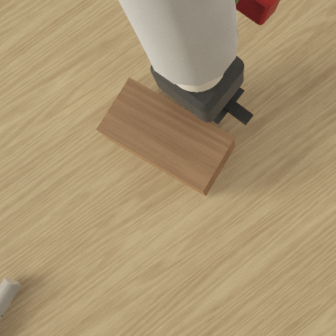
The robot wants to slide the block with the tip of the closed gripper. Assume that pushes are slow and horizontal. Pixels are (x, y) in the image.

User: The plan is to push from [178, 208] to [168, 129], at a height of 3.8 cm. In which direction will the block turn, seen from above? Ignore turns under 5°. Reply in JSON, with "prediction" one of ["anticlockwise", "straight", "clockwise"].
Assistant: {"prediction": "anticlockwise"}
